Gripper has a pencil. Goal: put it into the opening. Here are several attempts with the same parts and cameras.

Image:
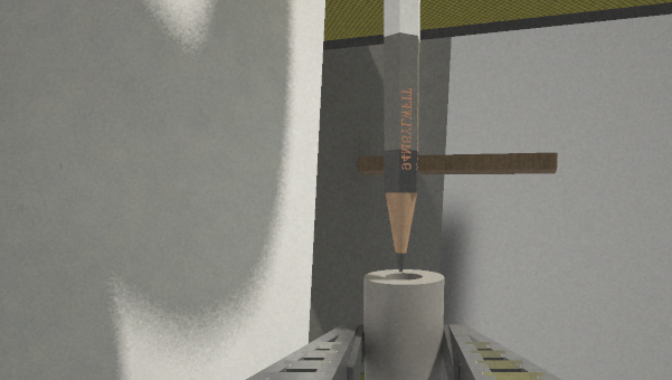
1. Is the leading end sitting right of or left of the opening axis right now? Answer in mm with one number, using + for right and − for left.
-0.7
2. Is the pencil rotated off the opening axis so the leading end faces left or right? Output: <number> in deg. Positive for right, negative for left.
0
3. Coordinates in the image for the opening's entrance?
(404, 276)
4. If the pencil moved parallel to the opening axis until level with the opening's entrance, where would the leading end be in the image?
(400, 279)
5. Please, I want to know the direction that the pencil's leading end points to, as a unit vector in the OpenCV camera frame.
[-0.01, 0.99, 0.14]

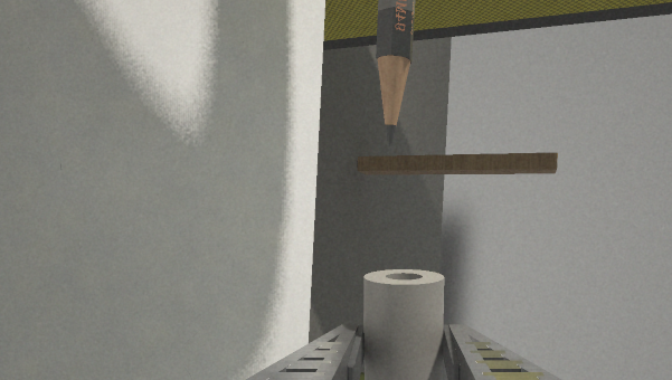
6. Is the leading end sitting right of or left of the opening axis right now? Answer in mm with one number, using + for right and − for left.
-3.1
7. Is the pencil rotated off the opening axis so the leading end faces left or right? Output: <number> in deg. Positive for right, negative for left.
-3
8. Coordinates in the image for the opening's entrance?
(404, 276)
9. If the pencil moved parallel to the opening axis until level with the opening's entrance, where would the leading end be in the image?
(389, 279)
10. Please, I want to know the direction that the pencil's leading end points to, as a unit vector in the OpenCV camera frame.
[-0.06, 0.98, 0.17]

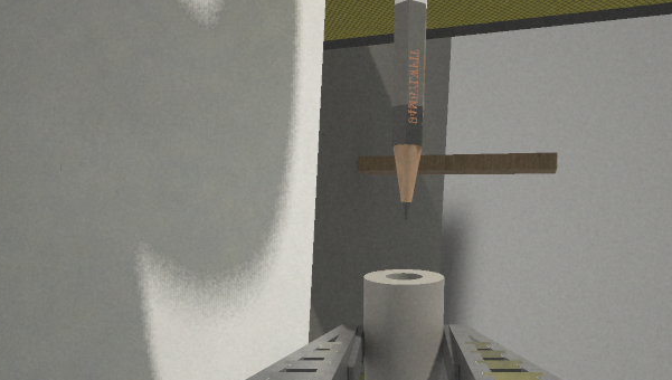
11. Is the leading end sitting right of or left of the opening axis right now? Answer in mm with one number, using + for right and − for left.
0.3
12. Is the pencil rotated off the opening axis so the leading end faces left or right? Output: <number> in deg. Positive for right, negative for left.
-1
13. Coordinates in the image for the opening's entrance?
(404, 276)
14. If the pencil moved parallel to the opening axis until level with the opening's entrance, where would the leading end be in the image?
(405, 272)
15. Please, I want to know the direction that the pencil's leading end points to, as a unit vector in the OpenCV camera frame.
[-0.02, 1.00, 0.09]

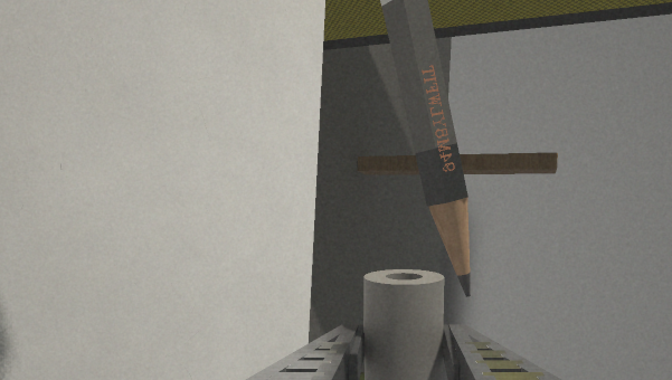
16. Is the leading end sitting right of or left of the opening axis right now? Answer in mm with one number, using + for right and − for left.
11.9
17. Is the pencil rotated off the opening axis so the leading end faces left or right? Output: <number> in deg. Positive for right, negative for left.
13
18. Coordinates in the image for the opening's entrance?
(404, 276)
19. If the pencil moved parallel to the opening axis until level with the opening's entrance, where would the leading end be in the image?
(468, 301)
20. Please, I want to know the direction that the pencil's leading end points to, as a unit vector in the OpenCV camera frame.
[0.23, 0.95, 0.19]
